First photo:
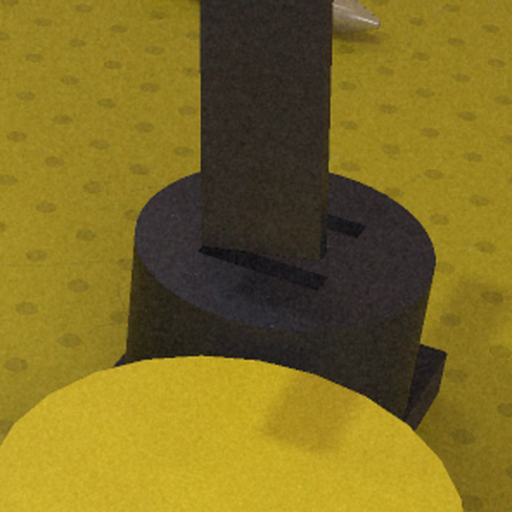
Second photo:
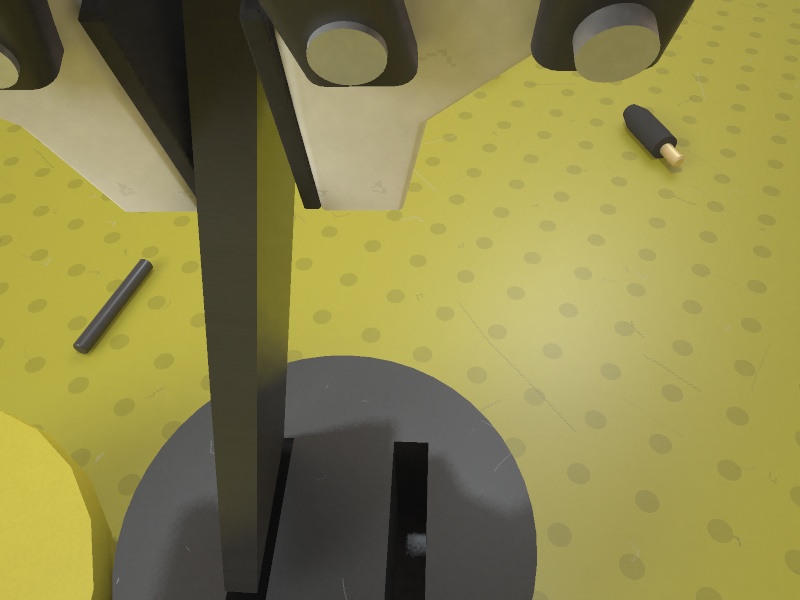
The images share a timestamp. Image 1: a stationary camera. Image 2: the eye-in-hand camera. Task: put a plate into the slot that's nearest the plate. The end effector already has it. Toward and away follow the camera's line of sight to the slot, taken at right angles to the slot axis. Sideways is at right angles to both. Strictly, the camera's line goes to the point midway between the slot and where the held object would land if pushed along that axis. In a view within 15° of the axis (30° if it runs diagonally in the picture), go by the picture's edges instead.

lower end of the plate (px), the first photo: (263, 250)
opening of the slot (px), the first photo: (262, 264)
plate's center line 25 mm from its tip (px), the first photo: (264, 149)
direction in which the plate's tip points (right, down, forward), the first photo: [0.02, 0.88, 0.48]
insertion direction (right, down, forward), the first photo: [-0.07, 0.75, 0.66]
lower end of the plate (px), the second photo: (257, 507)
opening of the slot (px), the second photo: (261, 516)
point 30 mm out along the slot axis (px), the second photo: (221, 437)
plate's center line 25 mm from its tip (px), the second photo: (257, 416)
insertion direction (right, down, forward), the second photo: [0.02, 0.65, 0.76]
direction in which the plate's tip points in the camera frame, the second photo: [-0.15, 0.76, 0.64]
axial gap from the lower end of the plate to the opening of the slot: 4 mm
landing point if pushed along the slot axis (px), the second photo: (261, 515)
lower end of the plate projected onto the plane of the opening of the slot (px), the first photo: (261, 264)
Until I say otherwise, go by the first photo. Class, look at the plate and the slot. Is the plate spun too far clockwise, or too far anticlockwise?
anticlockwise
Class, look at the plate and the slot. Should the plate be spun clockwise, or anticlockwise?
clockwise
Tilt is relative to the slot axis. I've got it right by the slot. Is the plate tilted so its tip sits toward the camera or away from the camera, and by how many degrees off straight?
Tip toward the camera, 12°
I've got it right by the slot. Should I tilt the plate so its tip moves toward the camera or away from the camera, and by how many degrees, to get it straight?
Tip away from the camera, 12°
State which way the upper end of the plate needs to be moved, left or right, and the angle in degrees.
Right, 7 degrees
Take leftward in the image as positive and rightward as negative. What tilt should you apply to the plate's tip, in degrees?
7°
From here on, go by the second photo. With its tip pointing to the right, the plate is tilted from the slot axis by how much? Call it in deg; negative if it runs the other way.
-13
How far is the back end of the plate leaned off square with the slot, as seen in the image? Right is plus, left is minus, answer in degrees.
13°
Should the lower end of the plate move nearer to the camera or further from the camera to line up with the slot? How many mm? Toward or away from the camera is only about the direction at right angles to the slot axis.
0 mm
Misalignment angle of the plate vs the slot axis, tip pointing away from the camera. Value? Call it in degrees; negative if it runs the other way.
-3
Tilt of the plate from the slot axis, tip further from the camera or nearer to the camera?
nearer
